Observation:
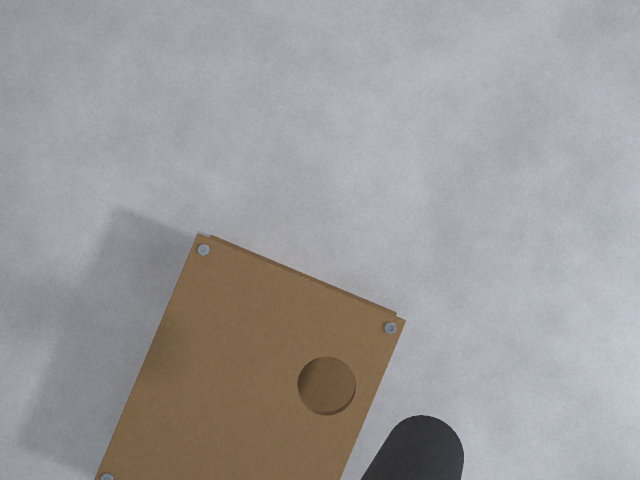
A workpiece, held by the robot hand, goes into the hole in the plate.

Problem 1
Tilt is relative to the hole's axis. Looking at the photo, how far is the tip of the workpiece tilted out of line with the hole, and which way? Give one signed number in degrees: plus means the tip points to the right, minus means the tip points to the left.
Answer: 15°

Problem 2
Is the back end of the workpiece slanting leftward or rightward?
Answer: It slants leftward.

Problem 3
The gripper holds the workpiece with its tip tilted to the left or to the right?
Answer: The tip is tilted to the right.

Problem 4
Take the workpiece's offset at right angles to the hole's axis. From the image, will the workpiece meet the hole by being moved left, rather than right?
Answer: Yes

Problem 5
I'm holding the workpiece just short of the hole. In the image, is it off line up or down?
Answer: down

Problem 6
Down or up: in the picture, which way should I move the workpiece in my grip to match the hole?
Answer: up

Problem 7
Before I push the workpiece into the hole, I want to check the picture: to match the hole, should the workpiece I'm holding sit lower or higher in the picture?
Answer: higher
